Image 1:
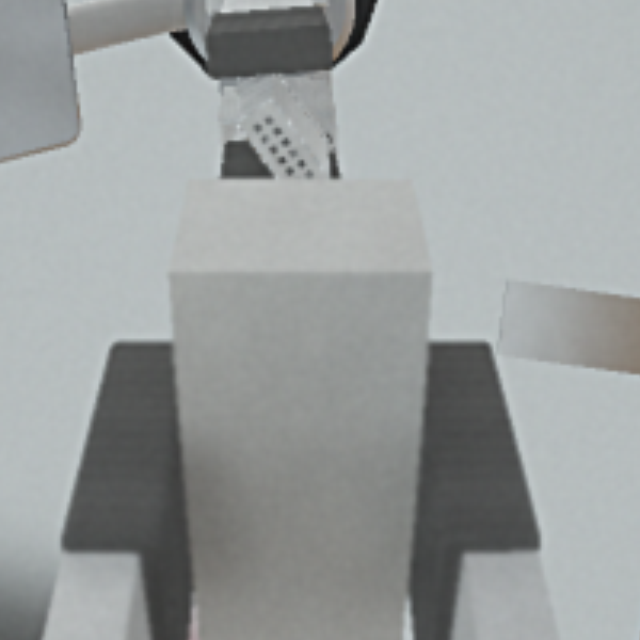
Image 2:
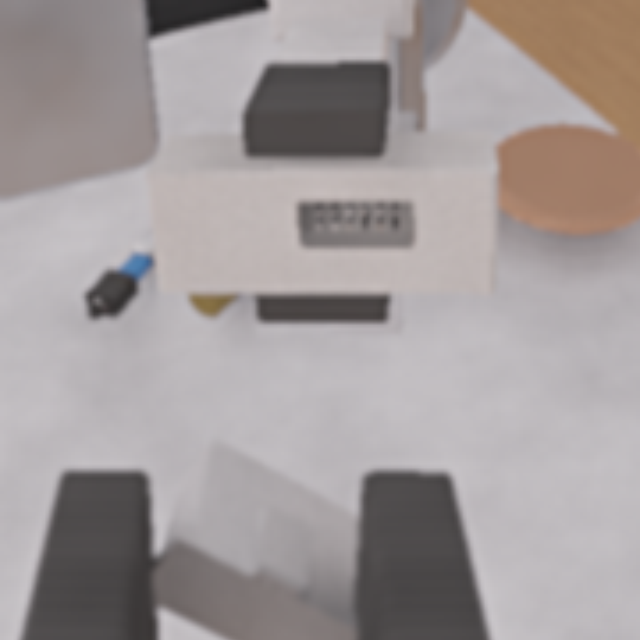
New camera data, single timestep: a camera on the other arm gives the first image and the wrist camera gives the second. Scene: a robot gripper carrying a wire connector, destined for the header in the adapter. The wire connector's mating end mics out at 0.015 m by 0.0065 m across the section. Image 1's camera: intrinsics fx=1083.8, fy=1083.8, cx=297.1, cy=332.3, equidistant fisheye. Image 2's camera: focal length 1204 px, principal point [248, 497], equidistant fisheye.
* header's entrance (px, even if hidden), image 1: [285, 446]
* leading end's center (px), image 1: [283, 151]
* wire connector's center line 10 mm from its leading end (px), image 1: [284, 127]
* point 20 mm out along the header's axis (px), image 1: [287, 332]
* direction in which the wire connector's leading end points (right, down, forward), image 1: [0.00, 0.52, -0.86]
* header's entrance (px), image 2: [356, 224]
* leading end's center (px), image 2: [271, 501]
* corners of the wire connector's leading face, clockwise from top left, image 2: [213, 434], [364, 516], [324, 564], [177, 486]
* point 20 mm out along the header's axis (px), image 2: [345, 291]
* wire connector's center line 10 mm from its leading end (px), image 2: [258, 575]
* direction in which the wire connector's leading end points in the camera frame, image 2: [0.12, -0.59, 0.80]
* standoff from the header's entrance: 62.8 mm
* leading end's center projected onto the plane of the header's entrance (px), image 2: [330, 217]
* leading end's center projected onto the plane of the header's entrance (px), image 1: [275, 417]
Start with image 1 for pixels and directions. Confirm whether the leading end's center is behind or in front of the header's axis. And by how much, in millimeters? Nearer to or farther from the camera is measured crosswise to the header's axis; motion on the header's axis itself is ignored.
3.4 mm in front
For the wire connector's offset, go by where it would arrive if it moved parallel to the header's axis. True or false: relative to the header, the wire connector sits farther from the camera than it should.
False
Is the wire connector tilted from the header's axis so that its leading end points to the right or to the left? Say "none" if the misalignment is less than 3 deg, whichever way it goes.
none
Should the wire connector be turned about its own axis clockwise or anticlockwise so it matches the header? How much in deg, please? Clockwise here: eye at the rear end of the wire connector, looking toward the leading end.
34 deg anticlockwise
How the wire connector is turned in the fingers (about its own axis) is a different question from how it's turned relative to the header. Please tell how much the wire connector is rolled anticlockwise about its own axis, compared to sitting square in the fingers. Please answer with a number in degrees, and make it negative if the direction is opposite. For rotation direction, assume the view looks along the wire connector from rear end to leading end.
-30
